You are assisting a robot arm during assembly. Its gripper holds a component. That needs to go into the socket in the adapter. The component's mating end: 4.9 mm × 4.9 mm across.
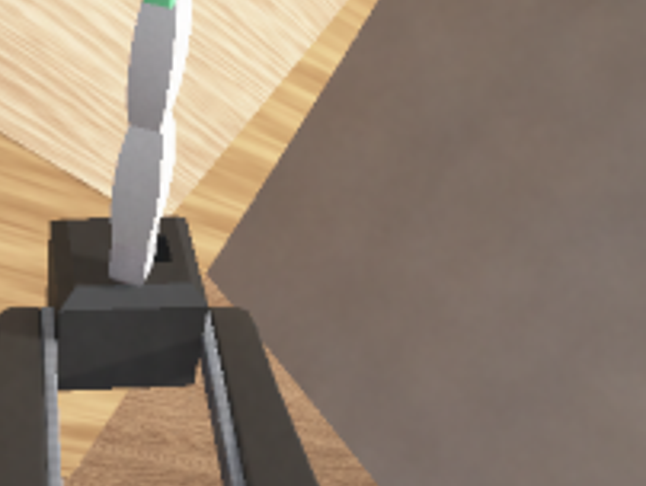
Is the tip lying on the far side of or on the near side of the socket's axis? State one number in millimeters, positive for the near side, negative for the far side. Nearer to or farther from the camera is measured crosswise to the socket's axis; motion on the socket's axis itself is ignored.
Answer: 6.3
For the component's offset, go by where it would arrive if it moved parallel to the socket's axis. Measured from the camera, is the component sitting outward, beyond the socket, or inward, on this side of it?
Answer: Inward
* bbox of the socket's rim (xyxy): [128, 235, 172, 262]
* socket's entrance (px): (150, 248)
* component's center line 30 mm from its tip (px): (154, 88)
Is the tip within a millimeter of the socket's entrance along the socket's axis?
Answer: yes
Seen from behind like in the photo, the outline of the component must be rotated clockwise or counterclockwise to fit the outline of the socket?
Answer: counterclockwise
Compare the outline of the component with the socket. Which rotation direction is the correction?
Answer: Counterclockwise
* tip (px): (129, 276)
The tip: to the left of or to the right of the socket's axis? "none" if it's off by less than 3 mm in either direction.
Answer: none
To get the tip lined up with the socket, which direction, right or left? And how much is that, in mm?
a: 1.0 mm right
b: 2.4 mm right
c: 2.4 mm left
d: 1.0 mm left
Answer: b
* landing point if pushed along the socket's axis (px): (129, 277)
